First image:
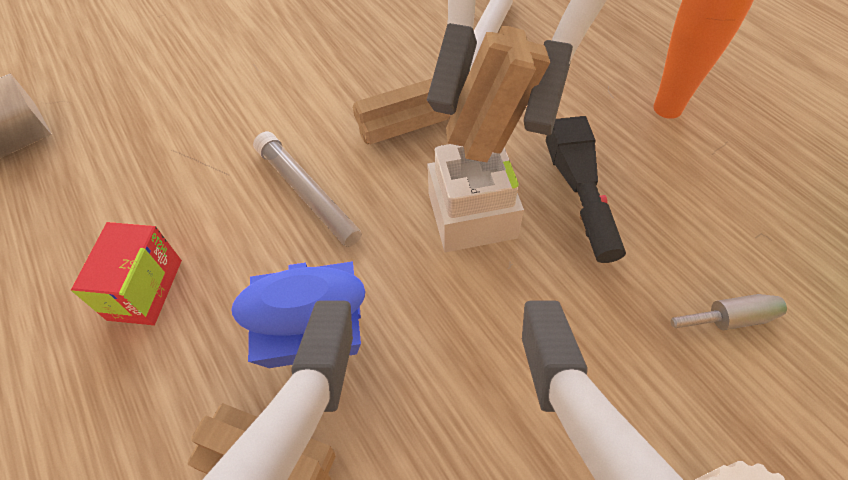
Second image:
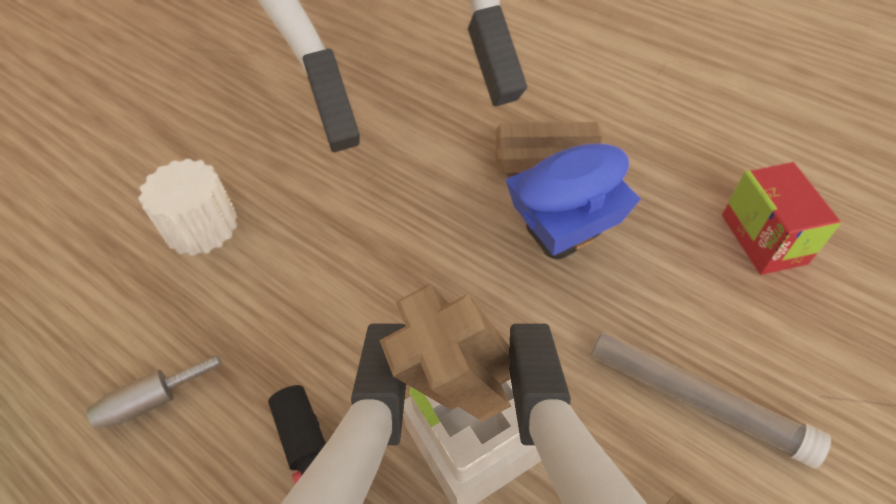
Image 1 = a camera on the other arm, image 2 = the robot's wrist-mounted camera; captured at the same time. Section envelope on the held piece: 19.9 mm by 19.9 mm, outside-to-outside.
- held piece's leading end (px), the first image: x=472, y=143
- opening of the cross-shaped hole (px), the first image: x=475, y=165
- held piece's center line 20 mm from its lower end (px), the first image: x=493, y=98
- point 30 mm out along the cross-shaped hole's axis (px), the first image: x=480, y=106
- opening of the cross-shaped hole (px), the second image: x=474, y=402
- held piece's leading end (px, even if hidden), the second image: x=481, y=378
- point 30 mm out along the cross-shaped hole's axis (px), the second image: x=475, y=351
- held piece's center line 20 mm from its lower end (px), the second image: x=459, y=359
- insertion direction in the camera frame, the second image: [0.03, 0.59, 0.81]
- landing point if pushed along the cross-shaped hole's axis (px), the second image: x=480, y=398
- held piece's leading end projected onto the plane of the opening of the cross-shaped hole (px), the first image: x=470, y=167
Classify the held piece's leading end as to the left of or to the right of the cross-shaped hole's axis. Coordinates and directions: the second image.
right
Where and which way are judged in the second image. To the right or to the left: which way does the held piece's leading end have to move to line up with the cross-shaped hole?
left
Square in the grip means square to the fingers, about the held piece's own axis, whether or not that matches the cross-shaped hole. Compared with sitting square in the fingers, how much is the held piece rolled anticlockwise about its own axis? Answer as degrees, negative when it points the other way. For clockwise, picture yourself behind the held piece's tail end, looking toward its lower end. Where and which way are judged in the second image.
23
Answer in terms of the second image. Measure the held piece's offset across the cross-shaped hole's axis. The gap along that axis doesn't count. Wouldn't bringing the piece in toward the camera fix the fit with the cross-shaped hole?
Yes
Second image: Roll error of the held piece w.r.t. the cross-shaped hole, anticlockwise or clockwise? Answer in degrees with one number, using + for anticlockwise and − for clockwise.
-10
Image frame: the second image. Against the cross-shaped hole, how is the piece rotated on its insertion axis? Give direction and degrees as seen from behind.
Clockwise 10°
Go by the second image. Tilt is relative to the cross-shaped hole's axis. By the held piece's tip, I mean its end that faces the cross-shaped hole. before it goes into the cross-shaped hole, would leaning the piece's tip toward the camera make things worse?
no
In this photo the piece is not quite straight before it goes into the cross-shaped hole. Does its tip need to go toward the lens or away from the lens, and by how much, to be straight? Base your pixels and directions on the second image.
Toward the lens, 12°
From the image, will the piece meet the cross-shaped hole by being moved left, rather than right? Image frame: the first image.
No
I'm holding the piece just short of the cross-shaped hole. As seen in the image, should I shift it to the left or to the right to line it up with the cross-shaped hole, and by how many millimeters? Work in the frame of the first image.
To the right, 2 mm
